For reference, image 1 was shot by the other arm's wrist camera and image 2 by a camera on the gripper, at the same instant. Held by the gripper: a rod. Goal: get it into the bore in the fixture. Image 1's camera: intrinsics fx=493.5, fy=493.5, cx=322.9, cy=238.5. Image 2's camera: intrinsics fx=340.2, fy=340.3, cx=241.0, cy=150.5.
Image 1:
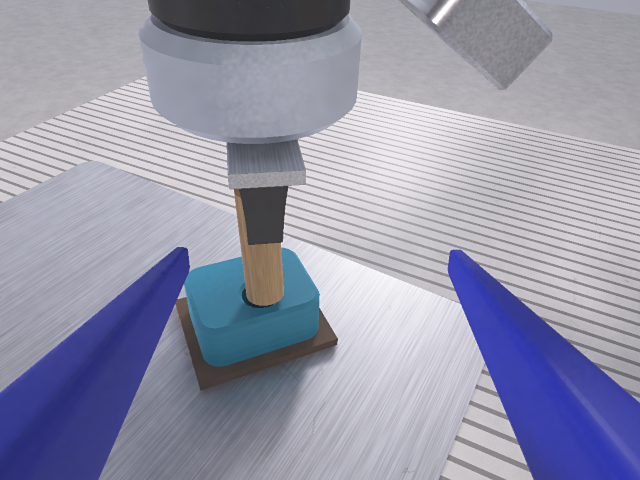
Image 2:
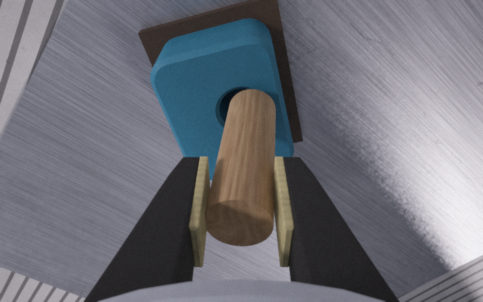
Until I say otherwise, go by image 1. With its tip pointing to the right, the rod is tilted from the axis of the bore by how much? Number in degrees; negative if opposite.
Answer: 1.7

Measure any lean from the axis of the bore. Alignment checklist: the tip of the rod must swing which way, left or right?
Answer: left

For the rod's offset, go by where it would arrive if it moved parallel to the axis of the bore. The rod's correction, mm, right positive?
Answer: -2.3 mm

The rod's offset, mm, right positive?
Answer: 2.3 mm

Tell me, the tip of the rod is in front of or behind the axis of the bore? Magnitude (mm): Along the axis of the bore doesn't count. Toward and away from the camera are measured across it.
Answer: 3.7 mm in front

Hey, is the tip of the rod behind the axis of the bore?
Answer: No

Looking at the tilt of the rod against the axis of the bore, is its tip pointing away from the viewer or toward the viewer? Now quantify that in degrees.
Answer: 5.0 degrees toward

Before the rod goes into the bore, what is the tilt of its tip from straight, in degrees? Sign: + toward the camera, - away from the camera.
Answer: +5.0°
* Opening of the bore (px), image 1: (260, 292)
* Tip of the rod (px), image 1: (265, 293)
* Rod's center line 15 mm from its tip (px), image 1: (263, 269)
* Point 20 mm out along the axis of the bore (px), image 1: (258, 262)
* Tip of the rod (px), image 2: (252, 110)
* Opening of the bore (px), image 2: (242, 111)
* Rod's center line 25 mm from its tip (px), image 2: (247, 148)
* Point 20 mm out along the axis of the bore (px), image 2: (242, 139)
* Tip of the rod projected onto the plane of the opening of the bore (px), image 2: (252, 106)
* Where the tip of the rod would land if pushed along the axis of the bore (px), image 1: (265, 296)
